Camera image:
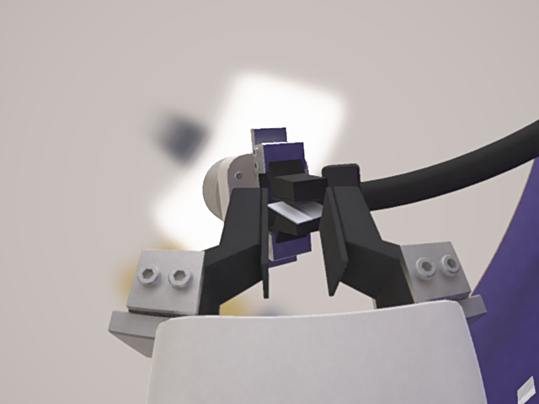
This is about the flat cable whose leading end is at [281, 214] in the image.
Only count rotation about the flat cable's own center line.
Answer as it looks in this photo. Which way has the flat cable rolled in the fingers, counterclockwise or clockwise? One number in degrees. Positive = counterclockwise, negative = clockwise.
-18
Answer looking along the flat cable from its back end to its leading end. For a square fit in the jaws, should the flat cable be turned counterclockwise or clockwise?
Clockwise
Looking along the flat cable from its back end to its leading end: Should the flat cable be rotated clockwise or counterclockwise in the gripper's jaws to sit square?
Clockwise
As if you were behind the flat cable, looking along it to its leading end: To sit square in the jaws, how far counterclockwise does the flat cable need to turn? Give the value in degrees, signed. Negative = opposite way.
-18
